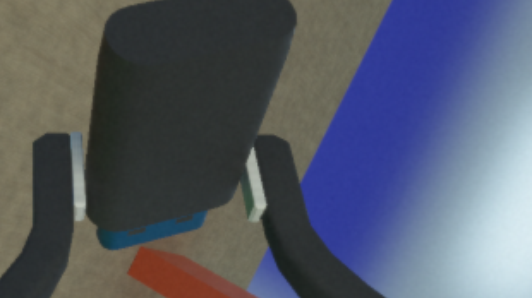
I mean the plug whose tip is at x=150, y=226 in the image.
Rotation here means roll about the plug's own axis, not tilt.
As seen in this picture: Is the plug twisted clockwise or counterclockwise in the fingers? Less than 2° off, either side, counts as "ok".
counterclockwise

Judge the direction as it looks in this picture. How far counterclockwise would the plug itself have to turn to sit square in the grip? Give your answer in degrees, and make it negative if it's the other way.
-17
